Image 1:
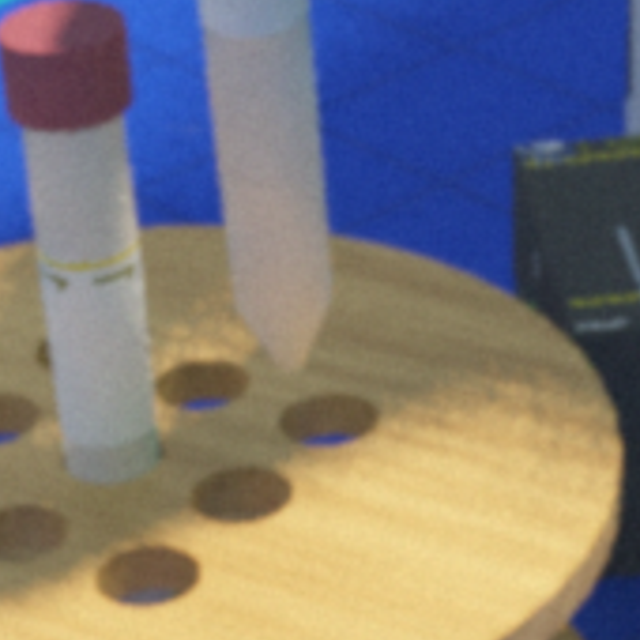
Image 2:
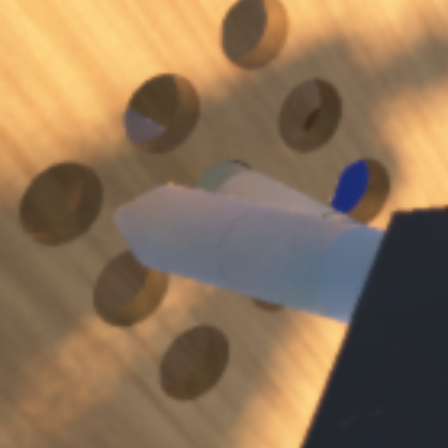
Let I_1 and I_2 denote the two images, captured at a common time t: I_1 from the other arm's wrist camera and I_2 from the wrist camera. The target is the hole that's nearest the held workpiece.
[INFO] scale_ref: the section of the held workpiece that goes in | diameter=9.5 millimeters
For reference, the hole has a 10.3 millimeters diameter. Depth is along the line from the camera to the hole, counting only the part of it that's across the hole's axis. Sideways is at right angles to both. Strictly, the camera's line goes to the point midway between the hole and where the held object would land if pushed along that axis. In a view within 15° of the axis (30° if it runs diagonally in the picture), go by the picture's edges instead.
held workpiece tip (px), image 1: (290, 364)
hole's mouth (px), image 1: (328, 419)
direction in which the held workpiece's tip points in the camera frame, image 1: [0.12, 0.66, 0.74]
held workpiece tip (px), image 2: (122, 216)
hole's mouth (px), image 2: (62, 204)
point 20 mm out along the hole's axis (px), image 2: (149, 257)
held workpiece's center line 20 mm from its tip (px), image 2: (228, 242)
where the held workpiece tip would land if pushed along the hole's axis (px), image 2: (91, 197)
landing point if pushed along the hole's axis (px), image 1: (295, 428)

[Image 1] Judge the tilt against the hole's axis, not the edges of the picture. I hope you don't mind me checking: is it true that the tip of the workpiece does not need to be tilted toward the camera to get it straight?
No

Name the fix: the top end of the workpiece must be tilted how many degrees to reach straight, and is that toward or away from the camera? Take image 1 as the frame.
9 degrees away from the camera

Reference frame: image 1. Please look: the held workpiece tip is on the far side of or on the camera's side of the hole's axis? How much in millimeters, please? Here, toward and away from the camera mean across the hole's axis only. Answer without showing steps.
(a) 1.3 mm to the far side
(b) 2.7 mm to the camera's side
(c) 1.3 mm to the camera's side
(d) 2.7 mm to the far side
c
